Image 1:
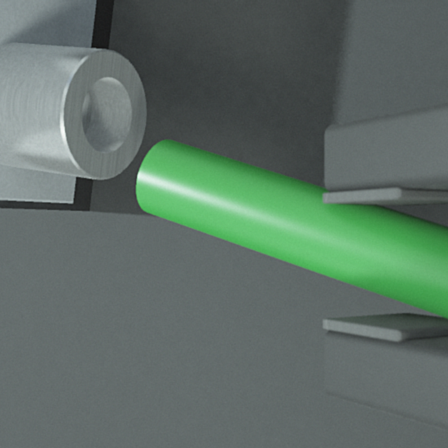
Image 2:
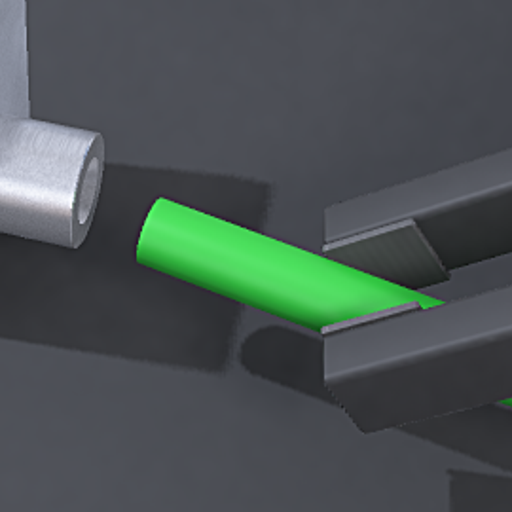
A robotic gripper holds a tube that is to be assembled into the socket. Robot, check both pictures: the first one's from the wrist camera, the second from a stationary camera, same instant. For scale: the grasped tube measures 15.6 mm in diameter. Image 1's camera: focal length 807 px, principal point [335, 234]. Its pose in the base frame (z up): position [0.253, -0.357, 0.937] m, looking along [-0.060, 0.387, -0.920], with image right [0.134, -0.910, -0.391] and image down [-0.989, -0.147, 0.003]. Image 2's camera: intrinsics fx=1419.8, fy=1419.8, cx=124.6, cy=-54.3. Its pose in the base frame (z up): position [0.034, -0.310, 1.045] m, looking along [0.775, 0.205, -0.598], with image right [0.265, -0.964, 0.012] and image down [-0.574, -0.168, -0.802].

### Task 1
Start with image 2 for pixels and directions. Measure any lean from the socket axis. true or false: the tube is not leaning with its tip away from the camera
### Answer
false
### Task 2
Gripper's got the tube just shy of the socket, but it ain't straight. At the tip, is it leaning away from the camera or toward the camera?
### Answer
Away
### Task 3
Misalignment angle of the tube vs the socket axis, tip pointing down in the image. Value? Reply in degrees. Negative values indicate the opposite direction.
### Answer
-8
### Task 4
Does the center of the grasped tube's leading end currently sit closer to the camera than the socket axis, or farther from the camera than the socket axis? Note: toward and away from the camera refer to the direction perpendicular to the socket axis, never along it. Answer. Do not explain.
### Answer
Closer
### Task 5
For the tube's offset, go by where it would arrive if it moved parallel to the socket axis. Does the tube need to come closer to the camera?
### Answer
No.
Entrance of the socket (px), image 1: [107, 115]
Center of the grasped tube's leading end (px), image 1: [160, 176]
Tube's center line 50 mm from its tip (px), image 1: [384, 251]
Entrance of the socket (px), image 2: [88, 190]
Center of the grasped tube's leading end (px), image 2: [150, 230]
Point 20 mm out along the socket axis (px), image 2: [169, 207]
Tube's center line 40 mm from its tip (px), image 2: [316, 293]
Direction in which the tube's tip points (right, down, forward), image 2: [-0.91, -0.29, 0.30]
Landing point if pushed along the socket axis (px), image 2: [74, 213]
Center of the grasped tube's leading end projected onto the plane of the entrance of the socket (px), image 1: [90, 166]
